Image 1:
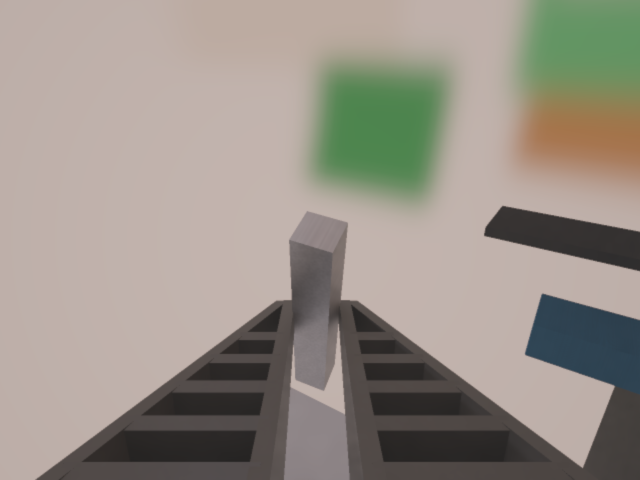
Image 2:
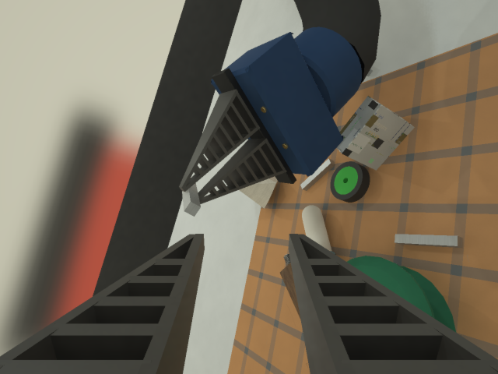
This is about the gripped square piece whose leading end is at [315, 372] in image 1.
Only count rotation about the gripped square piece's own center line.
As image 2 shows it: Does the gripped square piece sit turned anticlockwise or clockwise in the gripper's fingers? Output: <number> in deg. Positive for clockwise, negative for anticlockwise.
-22
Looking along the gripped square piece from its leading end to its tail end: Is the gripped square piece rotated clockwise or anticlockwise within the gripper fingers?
anticlockwise
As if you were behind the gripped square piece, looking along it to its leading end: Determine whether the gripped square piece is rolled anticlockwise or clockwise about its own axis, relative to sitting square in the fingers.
clockwise
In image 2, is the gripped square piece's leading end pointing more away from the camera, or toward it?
toward
